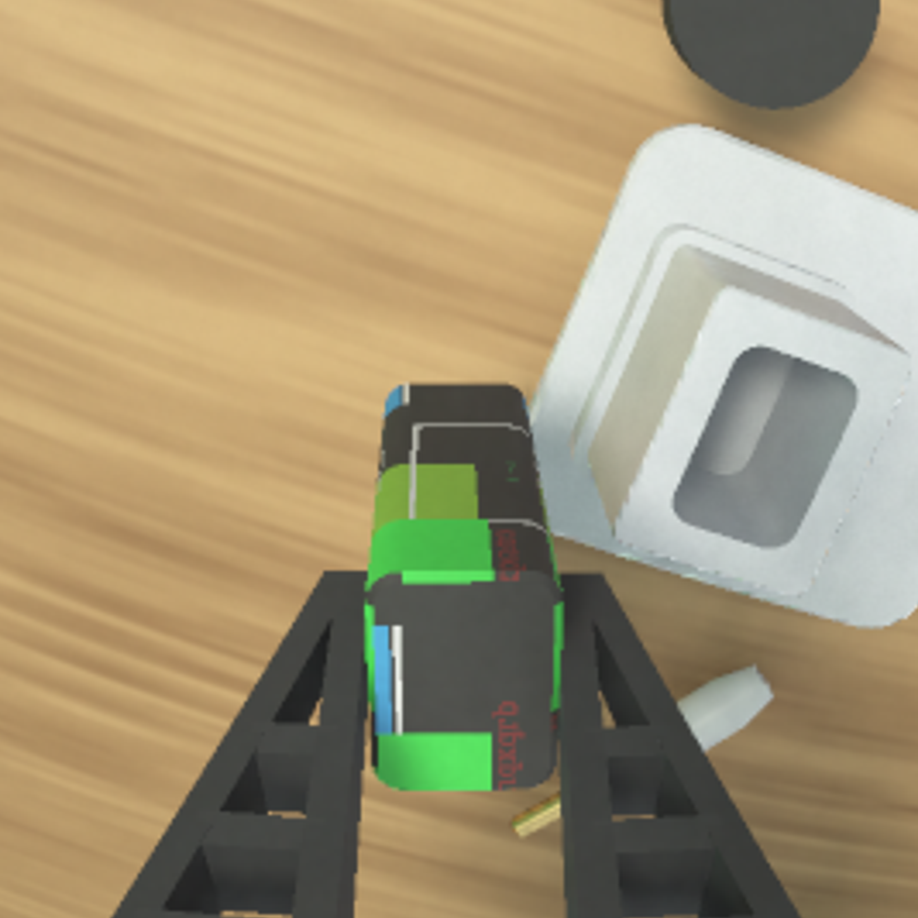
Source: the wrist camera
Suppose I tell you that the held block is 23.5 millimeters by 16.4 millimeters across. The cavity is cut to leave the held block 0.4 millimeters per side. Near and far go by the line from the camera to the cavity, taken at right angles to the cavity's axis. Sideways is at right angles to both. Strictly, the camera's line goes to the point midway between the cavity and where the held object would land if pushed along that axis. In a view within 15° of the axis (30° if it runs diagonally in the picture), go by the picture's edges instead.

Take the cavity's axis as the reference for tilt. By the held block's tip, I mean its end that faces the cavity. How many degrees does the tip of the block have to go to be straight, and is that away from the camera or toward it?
3°, away from the camera
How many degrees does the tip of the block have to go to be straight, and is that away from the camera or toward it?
3°, away from the camera
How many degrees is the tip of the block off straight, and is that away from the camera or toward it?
3°, toward the camera
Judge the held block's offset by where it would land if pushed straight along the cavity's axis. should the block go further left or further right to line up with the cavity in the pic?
further right
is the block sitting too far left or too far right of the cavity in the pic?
too far left
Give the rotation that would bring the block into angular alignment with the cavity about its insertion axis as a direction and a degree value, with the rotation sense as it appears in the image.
clockwise 22 deg
